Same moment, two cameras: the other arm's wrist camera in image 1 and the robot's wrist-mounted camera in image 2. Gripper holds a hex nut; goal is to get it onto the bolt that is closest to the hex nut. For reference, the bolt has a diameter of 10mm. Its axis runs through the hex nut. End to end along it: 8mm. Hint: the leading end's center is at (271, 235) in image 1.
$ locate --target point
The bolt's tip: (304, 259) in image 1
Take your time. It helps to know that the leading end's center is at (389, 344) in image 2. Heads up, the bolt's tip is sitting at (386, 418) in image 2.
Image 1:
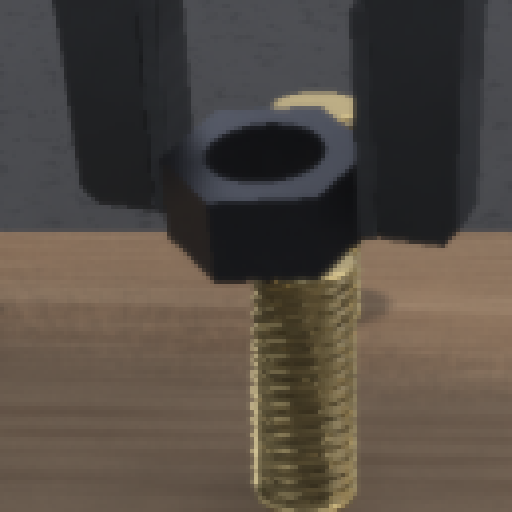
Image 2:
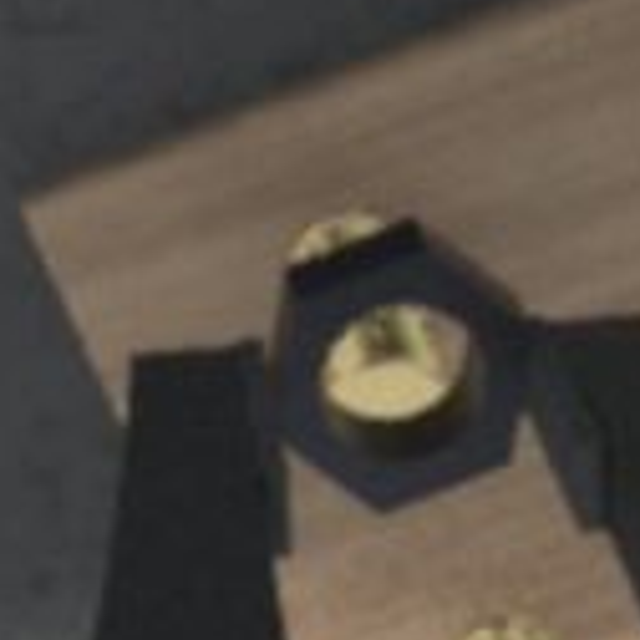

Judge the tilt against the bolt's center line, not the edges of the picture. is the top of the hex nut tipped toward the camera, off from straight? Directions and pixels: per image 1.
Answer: yes

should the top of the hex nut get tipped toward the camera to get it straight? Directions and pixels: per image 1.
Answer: no

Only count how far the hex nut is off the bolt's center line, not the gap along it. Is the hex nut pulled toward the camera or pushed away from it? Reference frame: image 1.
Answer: pulled

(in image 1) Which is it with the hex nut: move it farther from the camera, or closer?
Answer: Move it farther from the camera, 9 mm.
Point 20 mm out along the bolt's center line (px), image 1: (303, 55)
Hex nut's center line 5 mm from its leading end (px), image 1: (267, 187)
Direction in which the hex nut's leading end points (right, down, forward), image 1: [0.15, 0.83, 0.54]
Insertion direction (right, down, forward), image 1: [0.07, 0.91, 0.41]
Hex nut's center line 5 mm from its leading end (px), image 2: (398, 367)
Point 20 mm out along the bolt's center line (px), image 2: (423, 569)
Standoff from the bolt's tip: 6 mm
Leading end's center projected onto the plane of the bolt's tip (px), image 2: (378, 303)
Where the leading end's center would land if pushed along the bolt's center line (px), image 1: (272, 298)

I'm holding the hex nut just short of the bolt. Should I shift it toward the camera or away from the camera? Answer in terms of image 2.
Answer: I should shift it away from the camera.

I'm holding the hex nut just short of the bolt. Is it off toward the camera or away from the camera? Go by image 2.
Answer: It's off toward the camera.
